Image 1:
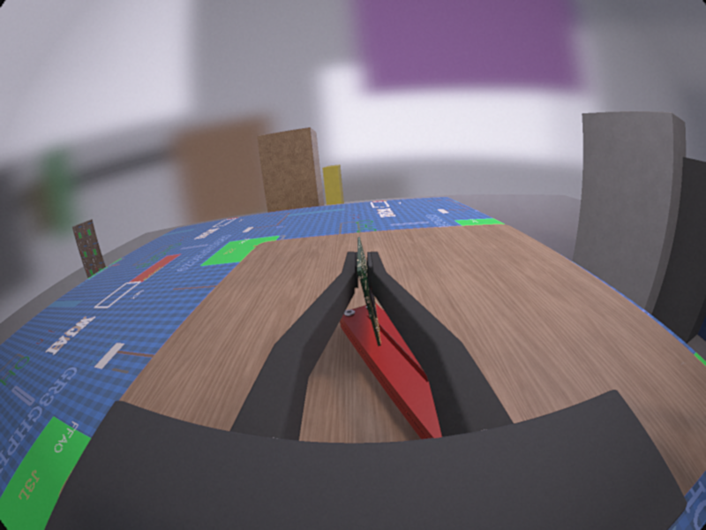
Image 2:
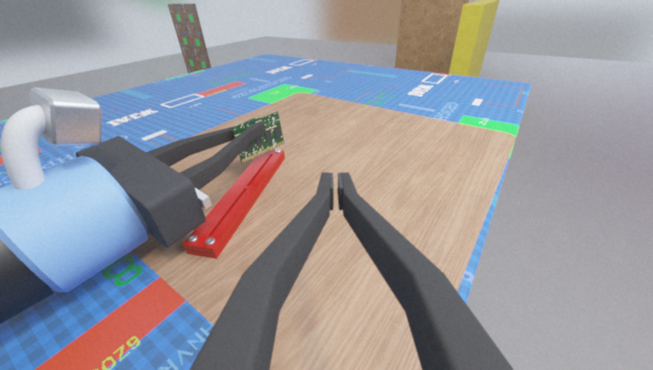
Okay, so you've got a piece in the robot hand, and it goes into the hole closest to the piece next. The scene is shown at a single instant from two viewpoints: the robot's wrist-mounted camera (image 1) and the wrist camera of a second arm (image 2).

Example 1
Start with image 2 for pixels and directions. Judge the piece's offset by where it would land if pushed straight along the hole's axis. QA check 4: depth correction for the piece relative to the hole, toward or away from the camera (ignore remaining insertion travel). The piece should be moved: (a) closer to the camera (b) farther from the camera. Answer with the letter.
a
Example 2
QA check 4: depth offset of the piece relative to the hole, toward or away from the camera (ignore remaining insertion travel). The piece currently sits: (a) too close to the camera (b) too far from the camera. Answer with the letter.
b
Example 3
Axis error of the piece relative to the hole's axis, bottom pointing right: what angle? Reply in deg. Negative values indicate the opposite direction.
3
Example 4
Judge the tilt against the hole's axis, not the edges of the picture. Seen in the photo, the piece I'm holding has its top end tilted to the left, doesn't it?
Yes
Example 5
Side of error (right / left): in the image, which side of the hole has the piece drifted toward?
Right
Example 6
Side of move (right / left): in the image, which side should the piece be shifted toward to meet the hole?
Left
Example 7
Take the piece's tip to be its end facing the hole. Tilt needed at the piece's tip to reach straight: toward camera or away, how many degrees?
Away, 10°
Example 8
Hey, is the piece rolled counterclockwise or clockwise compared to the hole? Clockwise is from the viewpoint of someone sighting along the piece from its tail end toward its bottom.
clockwise
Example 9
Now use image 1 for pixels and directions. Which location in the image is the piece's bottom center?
(375, 313)
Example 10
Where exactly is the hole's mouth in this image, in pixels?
(394, 343)
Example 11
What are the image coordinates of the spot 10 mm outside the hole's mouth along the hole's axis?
(394, 328)
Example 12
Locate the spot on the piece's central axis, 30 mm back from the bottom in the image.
(362, 264)
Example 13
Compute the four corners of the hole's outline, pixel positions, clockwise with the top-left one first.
(366, 315), (370, 314), (431, 379), (426, 381)
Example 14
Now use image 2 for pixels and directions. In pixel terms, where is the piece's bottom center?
(264, 152)
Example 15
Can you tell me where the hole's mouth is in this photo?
(260, 168)
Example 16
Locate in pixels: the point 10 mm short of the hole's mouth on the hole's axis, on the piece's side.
(259, 160)
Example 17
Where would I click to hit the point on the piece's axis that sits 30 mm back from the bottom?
(258, 126)
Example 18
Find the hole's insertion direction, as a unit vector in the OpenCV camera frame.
[0.03, 0.82, 0.57]
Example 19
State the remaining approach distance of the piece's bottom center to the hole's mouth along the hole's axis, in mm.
9 mm
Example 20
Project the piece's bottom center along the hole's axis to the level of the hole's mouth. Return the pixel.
(265, 160)
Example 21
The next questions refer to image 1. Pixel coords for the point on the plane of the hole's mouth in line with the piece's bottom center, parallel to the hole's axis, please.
(376, 327)
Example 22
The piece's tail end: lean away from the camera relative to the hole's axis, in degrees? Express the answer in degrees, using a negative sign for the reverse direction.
4
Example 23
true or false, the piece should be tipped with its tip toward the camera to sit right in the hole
false
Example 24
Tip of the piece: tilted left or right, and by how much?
Right by 10°
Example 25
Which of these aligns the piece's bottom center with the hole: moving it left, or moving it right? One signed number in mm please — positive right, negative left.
10
